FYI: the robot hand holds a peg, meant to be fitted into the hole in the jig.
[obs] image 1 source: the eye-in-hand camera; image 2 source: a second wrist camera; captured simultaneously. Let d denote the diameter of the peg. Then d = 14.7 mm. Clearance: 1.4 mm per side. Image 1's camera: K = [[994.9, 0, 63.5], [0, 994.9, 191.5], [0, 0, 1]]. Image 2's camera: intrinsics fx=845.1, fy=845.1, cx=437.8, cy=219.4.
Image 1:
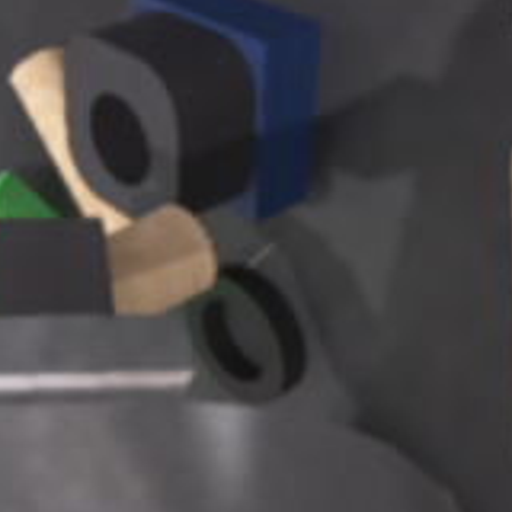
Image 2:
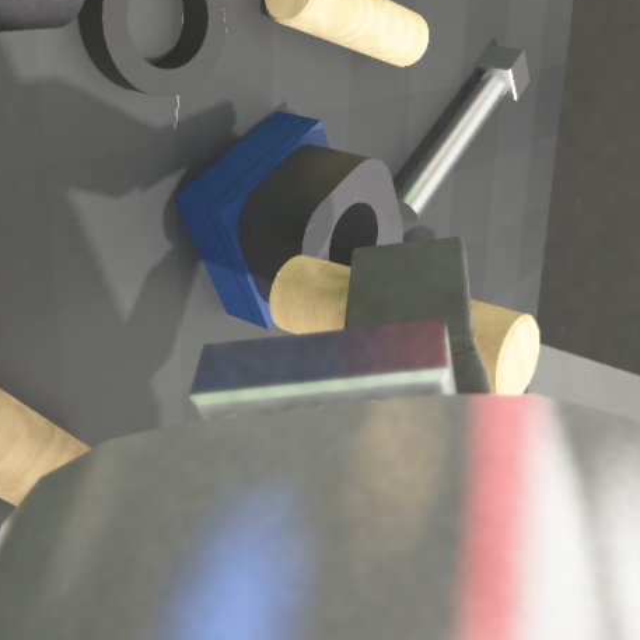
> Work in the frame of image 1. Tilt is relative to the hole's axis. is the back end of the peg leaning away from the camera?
yes
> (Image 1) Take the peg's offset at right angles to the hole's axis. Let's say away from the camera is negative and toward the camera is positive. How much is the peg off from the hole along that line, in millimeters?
+13.7 mm
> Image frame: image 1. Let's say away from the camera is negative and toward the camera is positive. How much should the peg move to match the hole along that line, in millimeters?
-13.7 mm
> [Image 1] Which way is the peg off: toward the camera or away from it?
Toward the camera, 13.7 mm.
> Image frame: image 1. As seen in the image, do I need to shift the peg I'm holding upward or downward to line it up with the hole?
upward
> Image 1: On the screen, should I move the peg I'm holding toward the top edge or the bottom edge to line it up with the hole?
top
